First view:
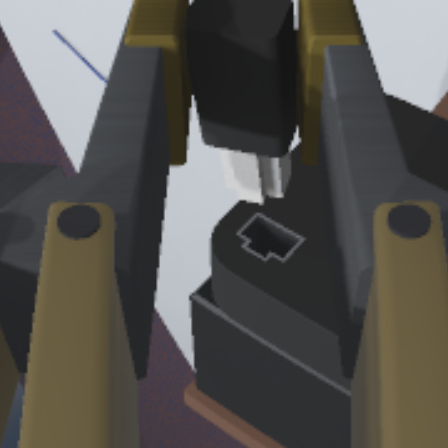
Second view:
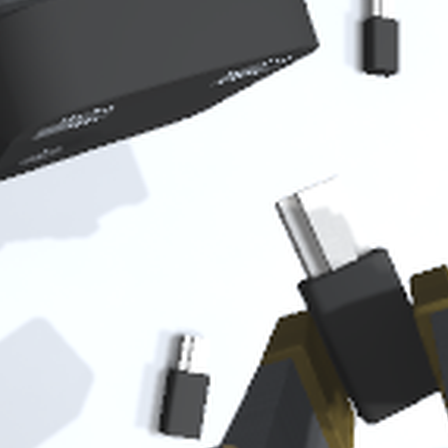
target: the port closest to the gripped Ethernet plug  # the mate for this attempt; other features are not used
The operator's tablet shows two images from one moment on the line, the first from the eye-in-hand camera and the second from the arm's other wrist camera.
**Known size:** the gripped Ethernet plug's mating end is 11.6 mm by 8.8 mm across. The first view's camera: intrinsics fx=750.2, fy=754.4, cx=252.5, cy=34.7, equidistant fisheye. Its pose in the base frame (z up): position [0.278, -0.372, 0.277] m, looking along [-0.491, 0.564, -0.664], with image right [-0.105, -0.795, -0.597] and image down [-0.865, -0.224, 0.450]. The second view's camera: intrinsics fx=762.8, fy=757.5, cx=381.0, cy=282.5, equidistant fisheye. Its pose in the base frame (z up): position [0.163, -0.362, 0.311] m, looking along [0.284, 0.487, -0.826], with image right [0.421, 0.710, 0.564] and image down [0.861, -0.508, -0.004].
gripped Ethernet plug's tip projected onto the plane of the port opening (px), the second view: (263, 62)
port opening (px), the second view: (251, 70)
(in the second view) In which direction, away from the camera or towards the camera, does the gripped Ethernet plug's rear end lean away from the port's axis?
towards
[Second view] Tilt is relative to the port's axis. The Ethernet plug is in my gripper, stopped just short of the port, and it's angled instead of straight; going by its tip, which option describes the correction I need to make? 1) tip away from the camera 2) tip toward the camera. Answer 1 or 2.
2
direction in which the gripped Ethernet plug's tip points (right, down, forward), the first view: [0.09, 0.77, 0.64]
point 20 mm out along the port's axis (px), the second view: (284, 171)
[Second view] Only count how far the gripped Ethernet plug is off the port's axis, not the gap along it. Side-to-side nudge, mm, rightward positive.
-2.4 mm
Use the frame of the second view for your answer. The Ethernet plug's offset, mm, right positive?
2.4 mm
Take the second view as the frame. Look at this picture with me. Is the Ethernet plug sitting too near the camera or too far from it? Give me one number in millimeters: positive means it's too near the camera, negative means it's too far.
+6.2 mm
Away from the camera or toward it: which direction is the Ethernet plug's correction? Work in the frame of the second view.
Away from the camera.
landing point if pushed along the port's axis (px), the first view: (255, 256)
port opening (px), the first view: (270, 236)
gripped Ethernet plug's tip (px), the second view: (305, 189)
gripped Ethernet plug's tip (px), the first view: (259, 181)
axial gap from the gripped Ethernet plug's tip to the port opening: 24.2 mm
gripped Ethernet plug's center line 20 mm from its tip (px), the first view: (249, 110)
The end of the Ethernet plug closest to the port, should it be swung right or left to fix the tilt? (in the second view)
It should be swung right.
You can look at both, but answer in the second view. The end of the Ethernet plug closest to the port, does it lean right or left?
It leans left.
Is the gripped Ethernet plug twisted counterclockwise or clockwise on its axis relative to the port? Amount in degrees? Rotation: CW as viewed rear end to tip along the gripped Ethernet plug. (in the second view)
counterclockwise, 19°
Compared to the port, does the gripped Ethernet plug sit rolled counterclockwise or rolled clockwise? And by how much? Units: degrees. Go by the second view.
counterclockwise, 19°
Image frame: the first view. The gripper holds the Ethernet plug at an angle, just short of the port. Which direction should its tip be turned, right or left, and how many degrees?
Left, 6 degrees
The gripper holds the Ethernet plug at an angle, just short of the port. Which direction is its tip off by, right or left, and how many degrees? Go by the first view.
Right, 6 degrees
